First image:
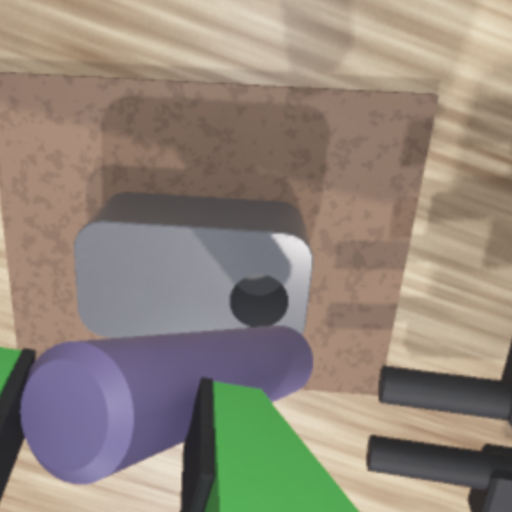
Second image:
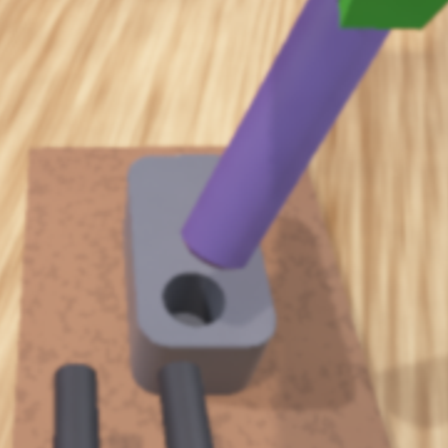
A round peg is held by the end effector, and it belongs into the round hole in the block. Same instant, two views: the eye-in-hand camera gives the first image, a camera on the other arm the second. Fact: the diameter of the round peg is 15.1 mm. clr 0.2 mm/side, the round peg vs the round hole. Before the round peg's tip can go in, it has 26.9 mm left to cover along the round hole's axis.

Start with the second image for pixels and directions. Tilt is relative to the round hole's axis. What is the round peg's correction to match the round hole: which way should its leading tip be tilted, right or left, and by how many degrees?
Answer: Right, 14 degrees
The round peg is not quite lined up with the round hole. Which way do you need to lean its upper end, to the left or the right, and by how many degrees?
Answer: To the left, 14°
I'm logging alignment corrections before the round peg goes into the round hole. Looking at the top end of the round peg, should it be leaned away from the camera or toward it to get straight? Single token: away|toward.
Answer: toward
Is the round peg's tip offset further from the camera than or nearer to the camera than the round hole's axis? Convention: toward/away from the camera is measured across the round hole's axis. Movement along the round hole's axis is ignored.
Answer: Nearer
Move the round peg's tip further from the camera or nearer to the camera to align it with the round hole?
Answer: Further
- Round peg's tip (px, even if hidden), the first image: (281, 359)
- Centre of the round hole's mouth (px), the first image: (258, 301)
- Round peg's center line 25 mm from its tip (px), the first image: (237, 370)
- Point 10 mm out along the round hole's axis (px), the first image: (259, 319)
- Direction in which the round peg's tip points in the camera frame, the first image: [0.43, 0.03, 0.90]
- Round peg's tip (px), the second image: (209, 253)
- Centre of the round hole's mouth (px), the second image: (193, 298)
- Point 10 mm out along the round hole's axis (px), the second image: (199, 276)
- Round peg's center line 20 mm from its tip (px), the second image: (257, 171)
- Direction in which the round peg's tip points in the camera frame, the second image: [-0.37, 0.82, 0.44]
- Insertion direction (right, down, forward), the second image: [0.02, 0.61, 0.79]
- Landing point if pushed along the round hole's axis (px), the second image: (192, 316)
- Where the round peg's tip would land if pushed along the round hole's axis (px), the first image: (277, 305)
